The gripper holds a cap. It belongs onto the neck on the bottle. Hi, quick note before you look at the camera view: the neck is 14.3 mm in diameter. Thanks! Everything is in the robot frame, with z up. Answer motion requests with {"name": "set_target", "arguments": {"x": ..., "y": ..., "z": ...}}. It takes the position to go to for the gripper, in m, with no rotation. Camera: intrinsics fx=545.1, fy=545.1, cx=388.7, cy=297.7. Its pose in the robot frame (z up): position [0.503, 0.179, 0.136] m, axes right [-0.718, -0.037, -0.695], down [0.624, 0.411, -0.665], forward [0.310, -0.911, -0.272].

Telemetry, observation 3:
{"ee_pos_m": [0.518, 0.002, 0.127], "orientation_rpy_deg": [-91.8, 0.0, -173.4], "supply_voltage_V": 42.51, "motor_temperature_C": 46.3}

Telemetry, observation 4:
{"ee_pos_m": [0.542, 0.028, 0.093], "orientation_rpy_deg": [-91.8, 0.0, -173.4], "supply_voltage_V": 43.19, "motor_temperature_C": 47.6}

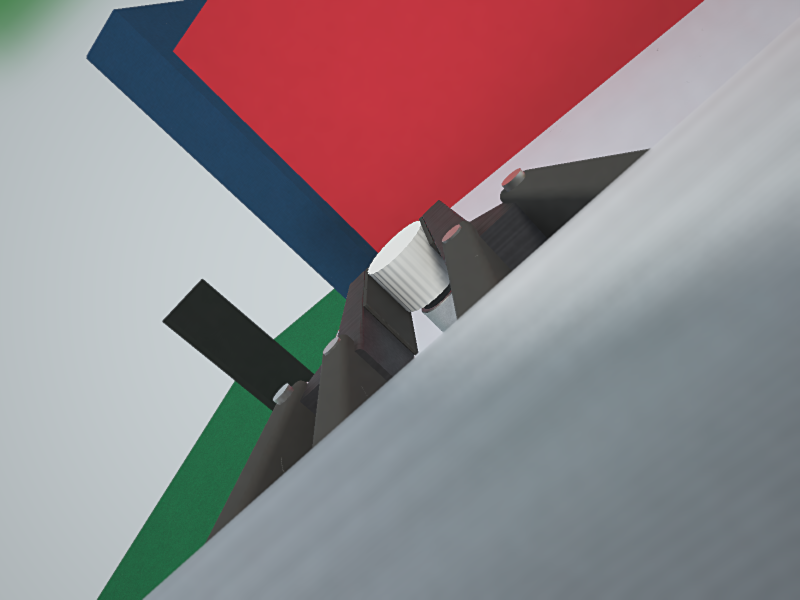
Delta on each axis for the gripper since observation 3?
[0.024, 0.026, -0.034]

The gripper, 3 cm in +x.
{"name": "set_target", "arguments": {"x": 0.572, "y": 0.028, "z": 0.093}}

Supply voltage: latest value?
43.19 V
